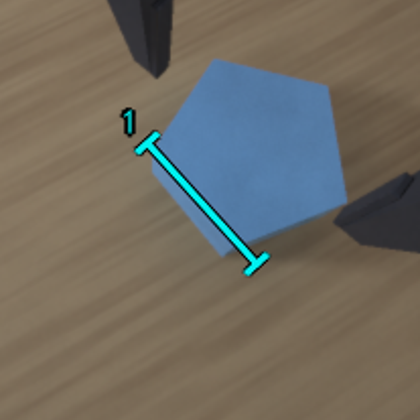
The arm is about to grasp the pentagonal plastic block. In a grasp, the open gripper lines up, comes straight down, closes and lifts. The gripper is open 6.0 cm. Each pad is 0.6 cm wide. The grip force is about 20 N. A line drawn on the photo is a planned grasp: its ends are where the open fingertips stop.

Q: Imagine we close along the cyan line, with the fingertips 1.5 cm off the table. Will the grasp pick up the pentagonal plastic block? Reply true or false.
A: true
